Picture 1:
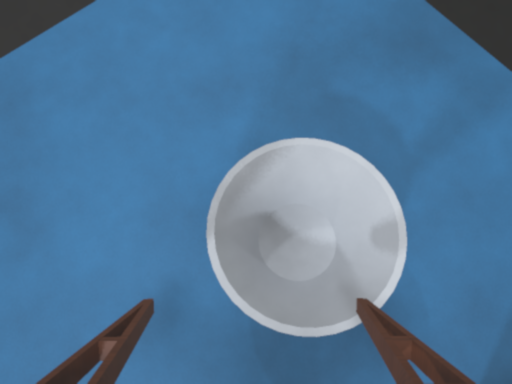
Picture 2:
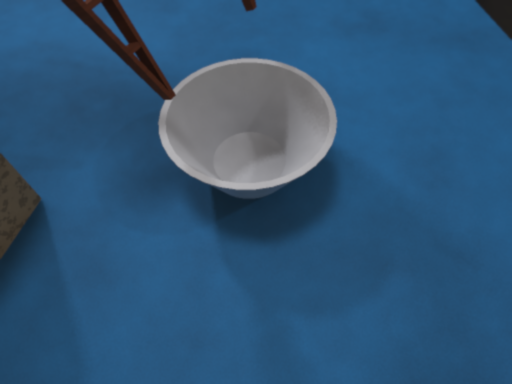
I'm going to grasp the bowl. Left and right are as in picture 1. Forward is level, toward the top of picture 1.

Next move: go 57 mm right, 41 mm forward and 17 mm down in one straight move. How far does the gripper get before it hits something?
All the way
